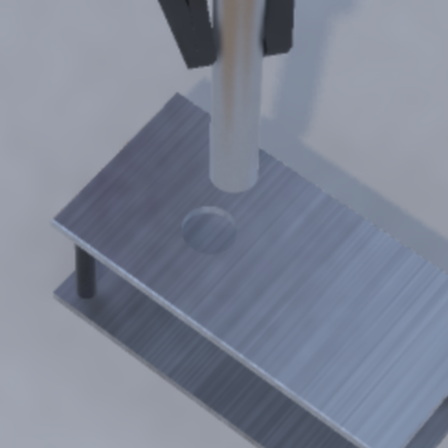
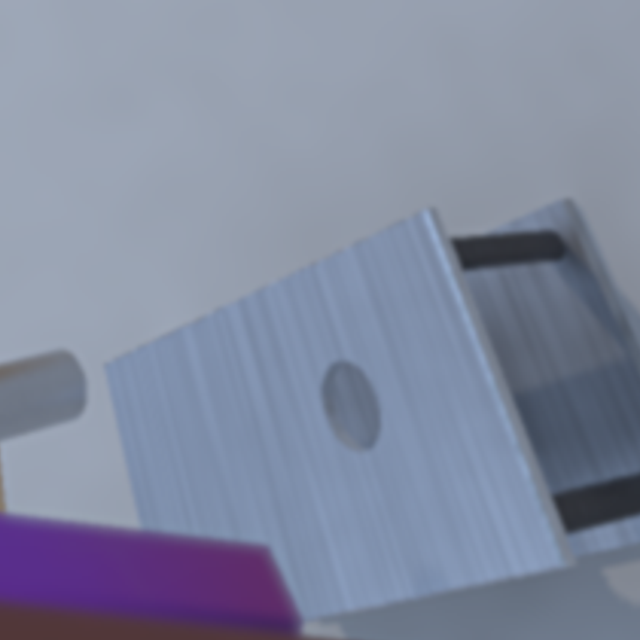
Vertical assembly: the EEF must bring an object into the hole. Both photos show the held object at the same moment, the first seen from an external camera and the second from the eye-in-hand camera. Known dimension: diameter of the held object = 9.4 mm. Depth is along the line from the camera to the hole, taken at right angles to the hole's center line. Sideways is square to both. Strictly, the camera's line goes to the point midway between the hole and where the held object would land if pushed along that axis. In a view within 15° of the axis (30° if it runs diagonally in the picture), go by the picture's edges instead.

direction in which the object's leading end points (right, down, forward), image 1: [0.05, 0.61, 0.79]
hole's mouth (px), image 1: (209, 230)
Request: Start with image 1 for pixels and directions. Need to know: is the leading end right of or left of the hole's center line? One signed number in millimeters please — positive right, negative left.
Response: 3.9
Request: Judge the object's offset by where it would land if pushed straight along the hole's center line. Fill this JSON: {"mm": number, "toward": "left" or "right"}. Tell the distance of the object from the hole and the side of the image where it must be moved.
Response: {"mm": 3.9, "toward": "left"}
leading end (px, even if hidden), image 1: (233, 179)
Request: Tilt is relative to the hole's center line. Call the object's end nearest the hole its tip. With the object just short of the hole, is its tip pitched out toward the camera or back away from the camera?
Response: Out toward the camera
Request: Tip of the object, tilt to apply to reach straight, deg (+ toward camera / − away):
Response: -9°
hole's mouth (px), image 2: (350, 405)
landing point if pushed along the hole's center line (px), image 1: (221, 288)
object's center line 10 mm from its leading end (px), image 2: (22, 396)
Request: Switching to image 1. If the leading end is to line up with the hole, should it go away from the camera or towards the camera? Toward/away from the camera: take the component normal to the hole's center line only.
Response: away
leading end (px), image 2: (71, 382)
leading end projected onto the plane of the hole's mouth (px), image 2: (284, 353)
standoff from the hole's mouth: 43.0 mm
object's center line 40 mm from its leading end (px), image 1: (238, 30)
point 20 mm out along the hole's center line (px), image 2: (253, 422)
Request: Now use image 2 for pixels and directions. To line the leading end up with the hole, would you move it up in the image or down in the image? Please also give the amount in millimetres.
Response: down, 8.3 mm
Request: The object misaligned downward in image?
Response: No
